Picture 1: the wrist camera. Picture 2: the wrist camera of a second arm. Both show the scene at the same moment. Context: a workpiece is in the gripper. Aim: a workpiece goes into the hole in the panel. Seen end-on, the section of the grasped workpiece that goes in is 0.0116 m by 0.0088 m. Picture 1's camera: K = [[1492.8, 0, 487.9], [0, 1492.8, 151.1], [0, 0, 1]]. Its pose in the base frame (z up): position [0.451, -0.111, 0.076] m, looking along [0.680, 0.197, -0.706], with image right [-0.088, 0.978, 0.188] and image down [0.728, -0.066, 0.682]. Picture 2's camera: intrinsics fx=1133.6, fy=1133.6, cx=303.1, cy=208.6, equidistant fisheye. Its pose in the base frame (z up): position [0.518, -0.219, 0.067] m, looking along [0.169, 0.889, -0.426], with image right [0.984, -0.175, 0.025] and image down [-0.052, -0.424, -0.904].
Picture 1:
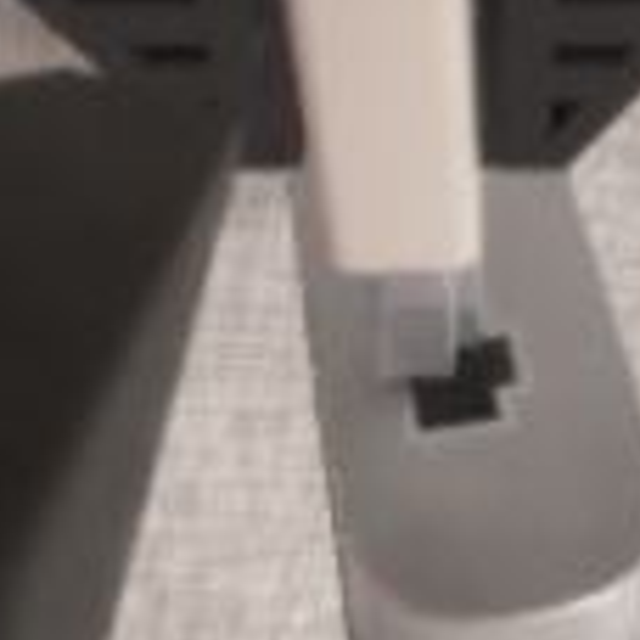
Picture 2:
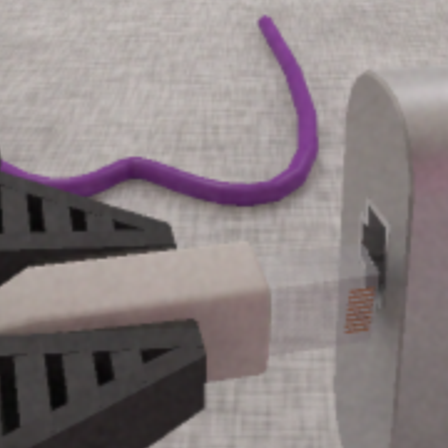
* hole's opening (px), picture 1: [448, 369]
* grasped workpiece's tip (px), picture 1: [418, 325]
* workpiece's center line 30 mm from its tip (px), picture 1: [391, 63]
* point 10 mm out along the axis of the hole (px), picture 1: [446, 293]
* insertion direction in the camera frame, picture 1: [0.00, 0.72, 0.69]
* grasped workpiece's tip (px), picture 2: [367, 292]
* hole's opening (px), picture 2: [375, 257]
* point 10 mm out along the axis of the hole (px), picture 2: [302, 265]
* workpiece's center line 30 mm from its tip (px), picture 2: [143, 323]
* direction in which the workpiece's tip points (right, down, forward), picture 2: [0.96, -0.11, 0.27]
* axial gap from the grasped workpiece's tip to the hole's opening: 1.5 mm
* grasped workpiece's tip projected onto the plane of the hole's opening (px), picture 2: [378, 291]
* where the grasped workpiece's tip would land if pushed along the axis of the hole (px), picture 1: [418, 336]
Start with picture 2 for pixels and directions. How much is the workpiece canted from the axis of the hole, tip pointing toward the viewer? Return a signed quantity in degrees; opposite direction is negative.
-1
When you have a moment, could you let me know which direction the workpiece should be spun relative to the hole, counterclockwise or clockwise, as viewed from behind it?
Counterclockwise
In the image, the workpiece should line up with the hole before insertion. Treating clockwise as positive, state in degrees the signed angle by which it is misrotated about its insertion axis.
+11°
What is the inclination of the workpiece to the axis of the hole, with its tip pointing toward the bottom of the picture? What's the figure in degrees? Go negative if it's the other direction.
-1
